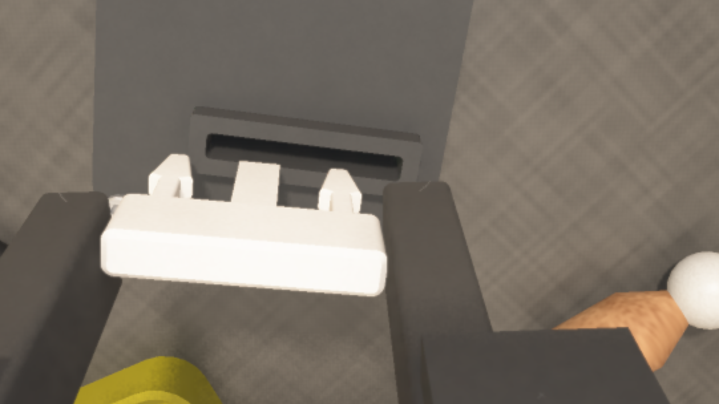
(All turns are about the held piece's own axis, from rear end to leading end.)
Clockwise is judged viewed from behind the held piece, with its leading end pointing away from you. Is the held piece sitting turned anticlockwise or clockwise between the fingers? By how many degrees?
Clockwise, 8 degrees
